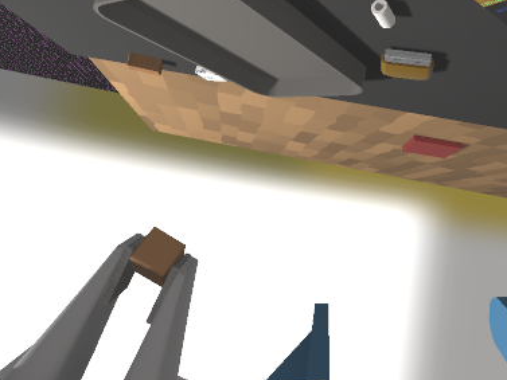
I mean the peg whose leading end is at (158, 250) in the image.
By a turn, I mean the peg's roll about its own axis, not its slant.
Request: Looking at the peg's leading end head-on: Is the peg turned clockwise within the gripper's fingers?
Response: yes
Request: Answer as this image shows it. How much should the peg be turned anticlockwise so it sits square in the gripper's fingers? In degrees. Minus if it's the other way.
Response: 6
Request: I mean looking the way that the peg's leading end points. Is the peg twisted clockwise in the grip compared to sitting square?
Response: no
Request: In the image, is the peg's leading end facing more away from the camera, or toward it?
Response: toward
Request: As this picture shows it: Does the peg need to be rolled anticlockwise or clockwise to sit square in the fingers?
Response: anticlockwise
